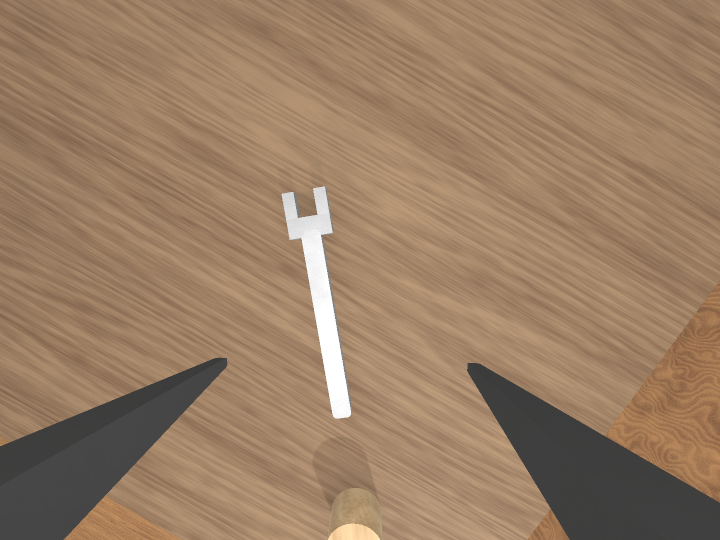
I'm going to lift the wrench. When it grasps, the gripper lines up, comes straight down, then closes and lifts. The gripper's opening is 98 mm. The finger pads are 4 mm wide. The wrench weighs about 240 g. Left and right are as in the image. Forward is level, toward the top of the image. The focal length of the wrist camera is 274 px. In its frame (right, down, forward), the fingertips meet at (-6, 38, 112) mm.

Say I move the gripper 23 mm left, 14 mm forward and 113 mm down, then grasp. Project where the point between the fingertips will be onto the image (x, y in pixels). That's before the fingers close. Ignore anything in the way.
(329, 287)

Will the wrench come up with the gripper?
Yes
